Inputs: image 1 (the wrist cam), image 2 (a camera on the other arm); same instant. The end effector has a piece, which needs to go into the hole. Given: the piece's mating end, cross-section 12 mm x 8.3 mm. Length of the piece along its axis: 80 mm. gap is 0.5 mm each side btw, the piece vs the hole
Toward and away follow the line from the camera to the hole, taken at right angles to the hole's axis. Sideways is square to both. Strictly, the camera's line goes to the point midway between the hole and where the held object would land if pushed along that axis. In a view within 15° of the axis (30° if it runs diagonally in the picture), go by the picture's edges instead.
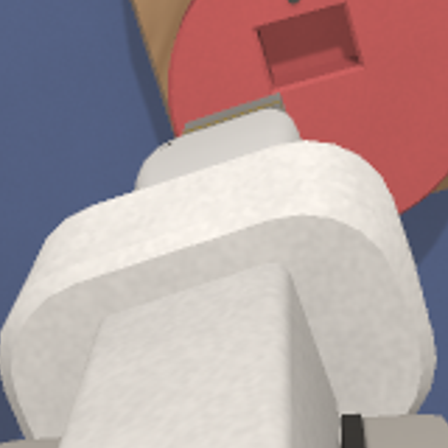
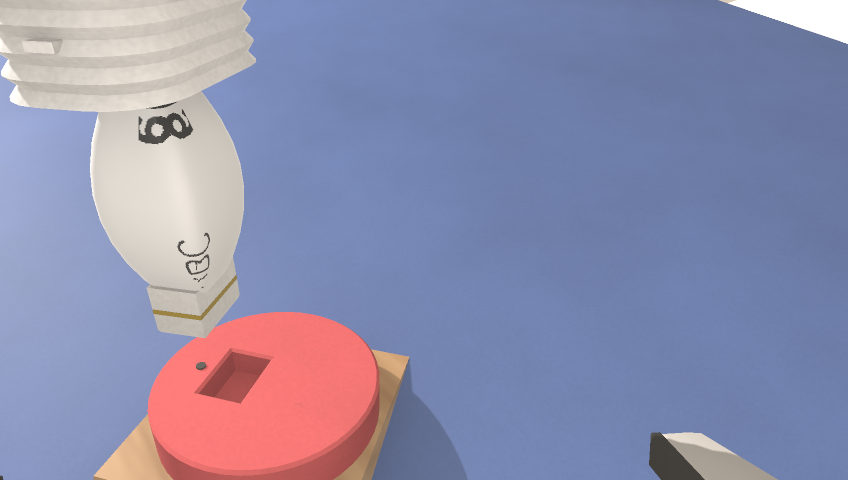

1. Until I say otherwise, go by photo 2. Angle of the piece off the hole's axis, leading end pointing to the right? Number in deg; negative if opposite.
2

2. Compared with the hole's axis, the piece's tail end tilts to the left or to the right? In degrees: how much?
left, 2°

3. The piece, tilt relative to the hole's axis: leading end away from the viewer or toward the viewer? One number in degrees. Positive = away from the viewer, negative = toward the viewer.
-1

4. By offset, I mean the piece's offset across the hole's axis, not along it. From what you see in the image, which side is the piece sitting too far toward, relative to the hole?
The left

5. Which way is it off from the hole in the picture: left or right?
Left

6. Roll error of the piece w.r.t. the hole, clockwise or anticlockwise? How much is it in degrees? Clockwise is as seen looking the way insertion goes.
anticlockwise, 3°

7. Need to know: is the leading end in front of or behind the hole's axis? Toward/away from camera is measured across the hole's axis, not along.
in front
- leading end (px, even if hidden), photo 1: (243, 136)
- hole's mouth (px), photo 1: (308, 48)
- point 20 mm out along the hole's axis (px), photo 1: (314, 92)
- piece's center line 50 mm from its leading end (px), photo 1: (222, 343)
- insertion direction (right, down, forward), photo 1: [-0.09, -0.23, 0.97]
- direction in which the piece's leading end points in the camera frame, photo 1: [-0.08, -0.20, 0.98]
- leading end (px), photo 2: (201, 314)
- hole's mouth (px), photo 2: (235, 374)
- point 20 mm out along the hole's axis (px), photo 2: (223, 295)
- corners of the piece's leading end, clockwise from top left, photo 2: (197, 292), (238, 297), (205, 338), (161, 331)
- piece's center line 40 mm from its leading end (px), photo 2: (148, 79)
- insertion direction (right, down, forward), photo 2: [-0.04, 0.87, 0.49]
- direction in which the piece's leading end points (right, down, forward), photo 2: [-0.01, 0.87, 0.49]
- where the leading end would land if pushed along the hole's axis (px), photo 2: (219, 410)
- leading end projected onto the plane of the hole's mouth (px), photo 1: (247, 79)

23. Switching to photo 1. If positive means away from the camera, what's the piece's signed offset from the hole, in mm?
+4.3 mm

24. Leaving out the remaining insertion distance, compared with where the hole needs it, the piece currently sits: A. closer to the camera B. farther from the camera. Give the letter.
B
